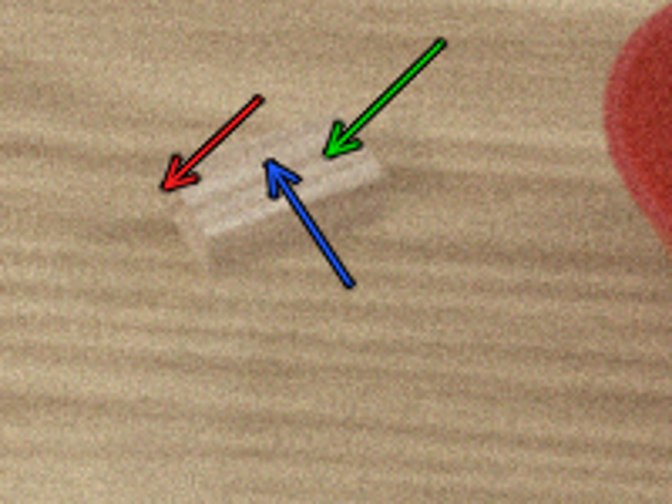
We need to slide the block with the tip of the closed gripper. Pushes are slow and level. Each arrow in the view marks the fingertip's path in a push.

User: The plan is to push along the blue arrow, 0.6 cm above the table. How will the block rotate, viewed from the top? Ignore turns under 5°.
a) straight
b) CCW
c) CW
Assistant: b
